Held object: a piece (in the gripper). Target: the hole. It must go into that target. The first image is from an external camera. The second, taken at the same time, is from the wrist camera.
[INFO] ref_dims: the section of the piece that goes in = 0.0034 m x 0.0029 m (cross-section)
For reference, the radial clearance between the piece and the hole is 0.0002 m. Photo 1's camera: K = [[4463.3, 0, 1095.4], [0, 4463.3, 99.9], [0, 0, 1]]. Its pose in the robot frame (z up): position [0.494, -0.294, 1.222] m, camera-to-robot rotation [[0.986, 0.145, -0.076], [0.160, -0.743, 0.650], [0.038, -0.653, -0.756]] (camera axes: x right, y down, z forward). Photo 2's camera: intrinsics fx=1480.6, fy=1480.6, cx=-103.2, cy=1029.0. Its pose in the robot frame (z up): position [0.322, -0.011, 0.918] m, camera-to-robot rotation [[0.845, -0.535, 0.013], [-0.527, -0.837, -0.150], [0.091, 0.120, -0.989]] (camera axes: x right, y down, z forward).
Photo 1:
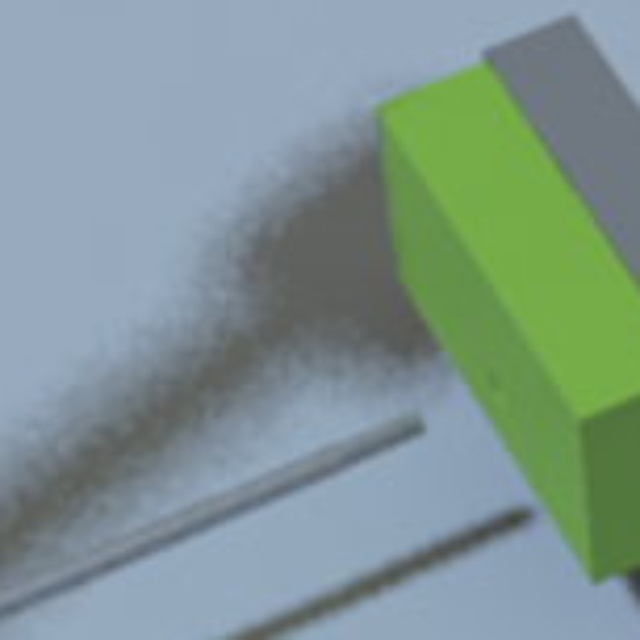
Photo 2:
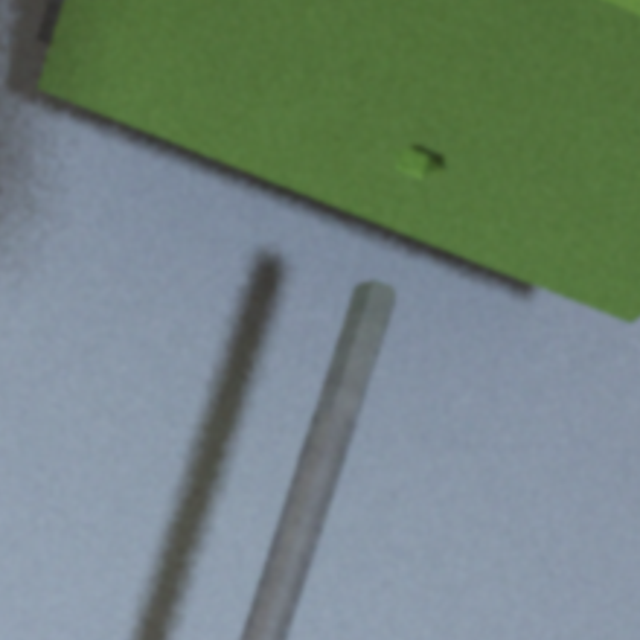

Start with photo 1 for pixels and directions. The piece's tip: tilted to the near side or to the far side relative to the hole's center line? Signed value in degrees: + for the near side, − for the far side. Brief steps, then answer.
If it were straight, the piece would be seen about 78° from end-on
It's seen about 78° from end-on
Its back end leans 78 - 78 = 0°
So: 0
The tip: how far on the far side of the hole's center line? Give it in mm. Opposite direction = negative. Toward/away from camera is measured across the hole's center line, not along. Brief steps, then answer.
Photo 1: tip at (420, 422), hole at (495, 389)
Photo 2: tip at (376, 290), hole at (419, 162)
Let g be the gap along the axis, d the offset away from photo 1's camera, and s the offset downward in photo 1
s ≈ 0.0 mm
In photo 1 it looks 9.3 mm out along the axis: 0.98 g + 0.22 d = 9.3
In photo 2 it looks 0.0 mm across the axis (right is positive): -0.78 d + 0.63 s = 0.0
Solving: g = 9.5 mm, d = 0.0 mm
So: 0.0
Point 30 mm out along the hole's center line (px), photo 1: (255, 493)
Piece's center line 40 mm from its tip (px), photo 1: (95, 563)
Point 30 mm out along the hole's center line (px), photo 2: (286, 559)
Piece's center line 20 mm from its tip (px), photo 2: (291, 553)
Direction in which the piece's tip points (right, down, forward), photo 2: [0.30, -0.95, -0.08]
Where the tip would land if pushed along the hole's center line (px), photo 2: (419, 162)
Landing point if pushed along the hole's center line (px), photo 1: (495, 389)
